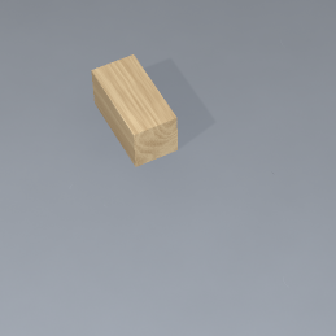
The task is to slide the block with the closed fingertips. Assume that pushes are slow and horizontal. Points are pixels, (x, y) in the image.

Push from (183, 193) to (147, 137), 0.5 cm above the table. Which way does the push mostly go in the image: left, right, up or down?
up

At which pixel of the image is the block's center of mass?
(134, 110)

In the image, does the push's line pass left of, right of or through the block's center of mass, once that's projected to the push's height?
Through it

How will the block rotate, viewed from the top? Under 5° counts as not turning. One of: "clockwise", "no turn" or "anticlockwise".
no turn
